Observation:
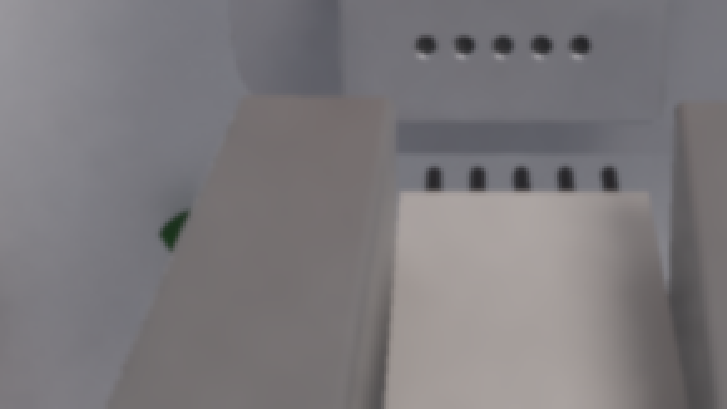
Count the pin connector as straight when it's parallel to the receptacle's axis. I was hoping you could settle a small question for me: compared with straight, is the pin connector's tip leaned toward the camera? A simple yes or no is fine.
No

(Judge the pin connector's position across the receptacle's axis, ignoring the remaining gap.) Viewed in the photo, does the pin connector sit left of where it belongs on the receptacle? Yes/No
No
